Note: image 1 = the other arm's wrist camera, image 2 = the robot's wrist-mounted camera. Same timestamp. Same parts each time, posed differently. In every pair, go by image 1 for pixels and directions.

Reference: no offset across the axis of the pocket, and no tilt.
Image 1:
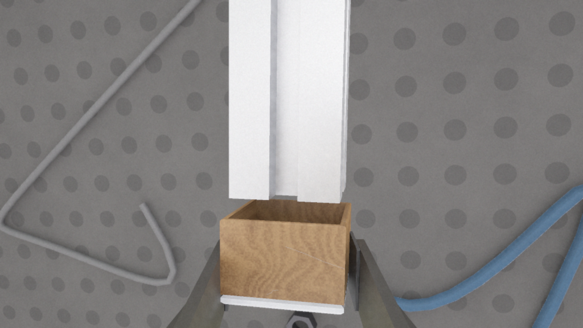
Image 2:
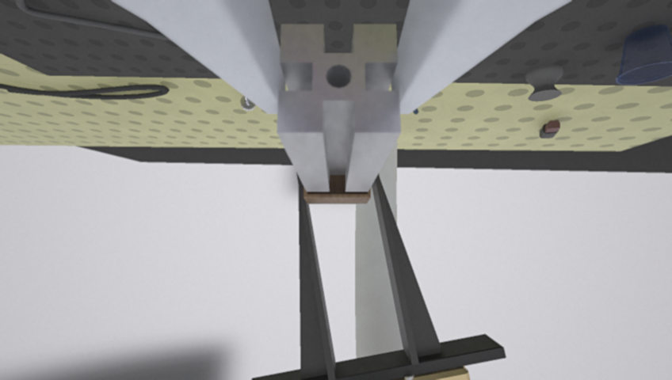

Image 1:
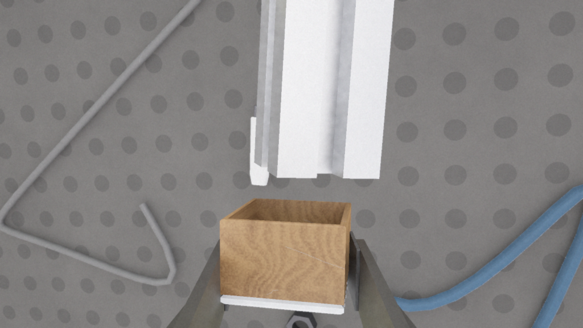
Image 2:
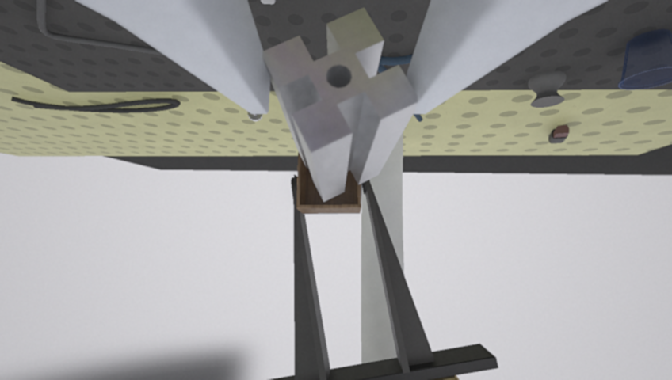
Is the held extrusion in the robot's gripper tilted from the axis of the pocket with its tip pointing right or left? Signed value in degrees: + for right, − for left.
-3
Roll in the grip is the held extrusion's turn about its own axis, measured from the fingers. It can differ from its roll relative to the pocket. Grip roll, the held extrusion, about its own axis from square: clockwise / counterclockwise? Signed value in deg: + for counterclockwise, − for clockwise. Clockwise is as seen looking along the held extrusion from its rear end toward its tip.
27
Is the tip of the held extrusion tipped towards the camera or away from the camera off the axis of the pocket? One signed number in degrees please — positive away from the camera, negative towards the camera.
1
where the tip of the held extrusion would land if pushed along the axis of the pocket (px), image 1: (311, 208)

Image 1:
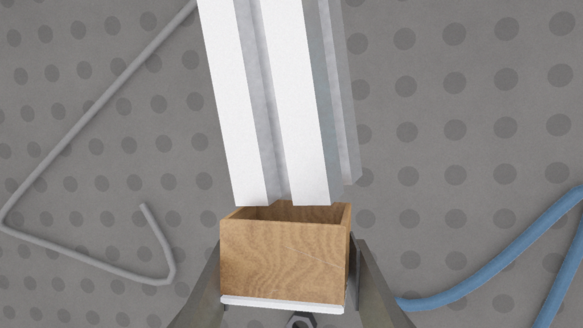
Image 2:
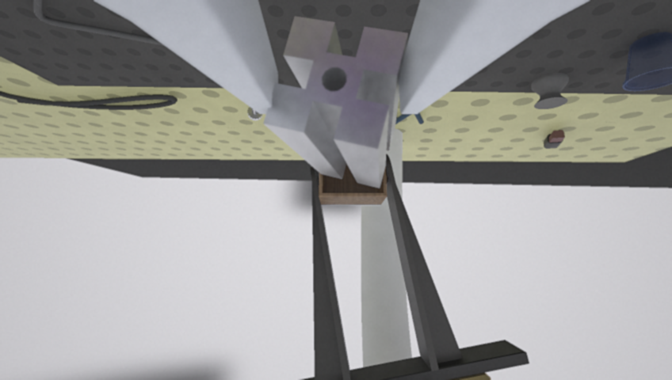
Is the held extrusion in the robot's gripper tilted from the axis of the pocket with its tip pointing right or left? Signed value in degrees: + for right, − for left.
10
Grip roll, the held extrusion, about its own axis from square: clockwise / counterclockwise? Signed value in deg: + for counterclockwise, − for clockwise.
-15
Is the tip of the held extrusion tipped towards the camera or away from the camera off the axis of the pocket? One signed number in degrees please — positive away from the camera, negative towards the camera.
6
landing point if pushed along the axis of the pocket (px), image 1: (301, 207)

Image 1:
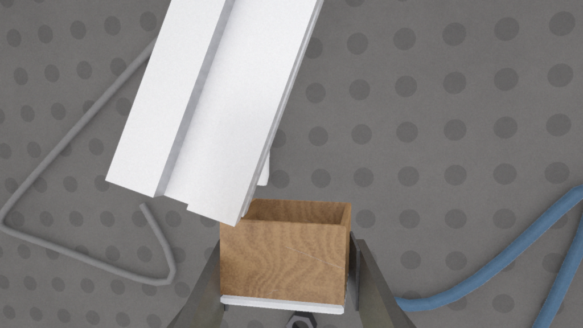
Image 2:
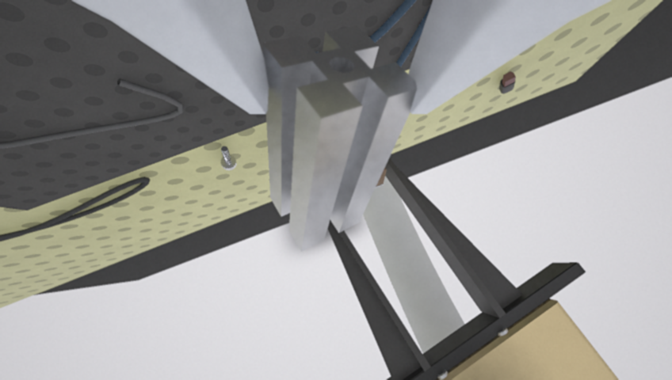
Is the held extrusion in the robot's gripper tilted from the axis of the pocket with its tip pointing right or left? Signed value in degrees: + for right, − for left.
-20
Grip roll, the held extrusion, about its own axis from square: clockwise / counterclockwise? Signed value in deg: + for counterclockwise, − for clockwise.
32
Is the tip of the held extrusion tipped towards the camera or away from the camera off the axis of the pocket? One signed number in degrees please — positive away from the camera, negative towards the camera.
-4
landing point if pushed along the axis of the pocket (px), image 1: (186, 224)

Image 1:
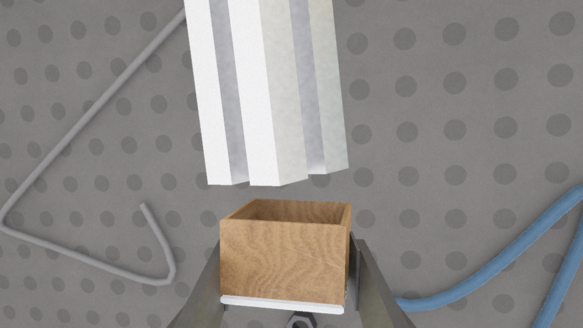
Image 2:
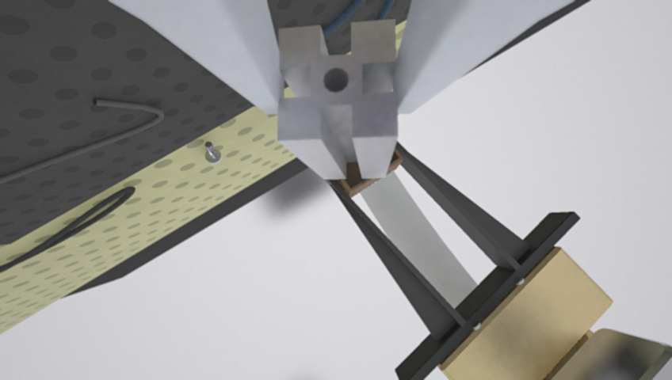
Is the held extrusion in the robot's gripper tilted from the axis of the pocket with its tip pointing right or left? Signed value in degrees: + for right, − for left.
7
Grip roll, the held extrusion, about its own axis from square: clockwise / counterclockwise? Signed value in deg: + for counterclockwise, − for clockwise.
0
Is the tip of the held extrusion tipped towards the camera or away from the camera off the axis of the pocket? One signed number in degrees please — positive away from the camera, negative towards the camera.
0
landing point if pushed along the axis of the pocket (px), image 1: (278, 209)
